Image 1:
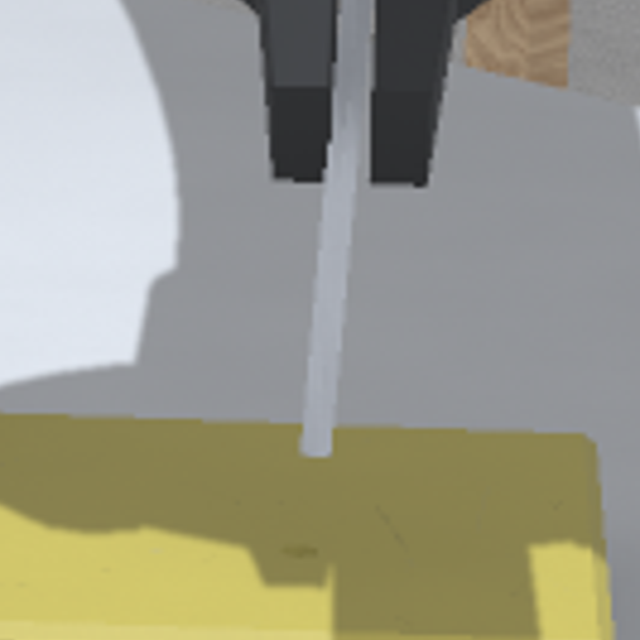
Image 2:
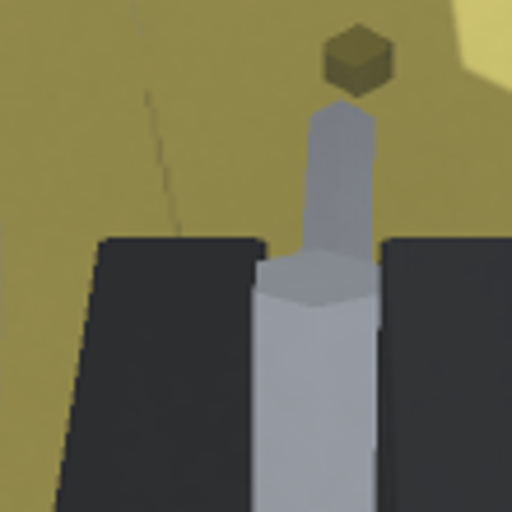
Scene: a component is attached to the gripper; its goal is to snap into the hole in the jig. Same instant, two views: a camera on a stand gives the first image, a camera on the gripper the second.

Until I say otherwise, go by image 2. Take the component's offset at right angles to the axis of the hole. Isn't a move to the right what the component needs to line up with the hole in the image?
Yes

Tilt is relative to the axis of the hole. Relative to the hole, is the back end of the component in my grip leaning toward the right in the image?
No
